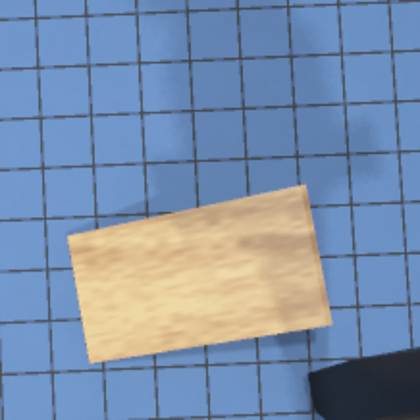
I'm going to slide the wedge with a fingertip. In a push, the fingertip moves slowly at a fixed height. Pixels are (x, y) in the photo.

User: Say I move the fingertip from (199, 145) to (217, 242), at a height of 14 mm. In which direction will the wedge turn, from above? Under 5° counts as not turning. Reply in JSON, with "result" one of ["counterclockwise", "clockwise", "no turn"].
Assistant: {"result": "no turn"}
